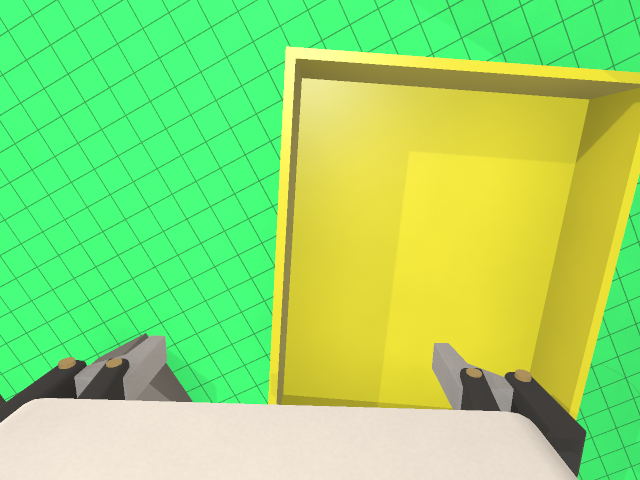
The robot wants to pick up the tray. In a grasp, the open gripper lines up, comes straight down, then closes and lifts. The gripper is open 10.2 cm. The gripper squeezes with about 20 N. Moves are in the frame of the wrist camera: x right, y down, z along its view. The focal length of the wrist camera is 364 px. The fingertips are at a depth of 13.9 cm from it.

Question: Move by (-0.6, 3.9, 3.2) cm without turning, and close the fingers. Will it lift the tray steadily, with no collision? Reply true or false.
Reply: false
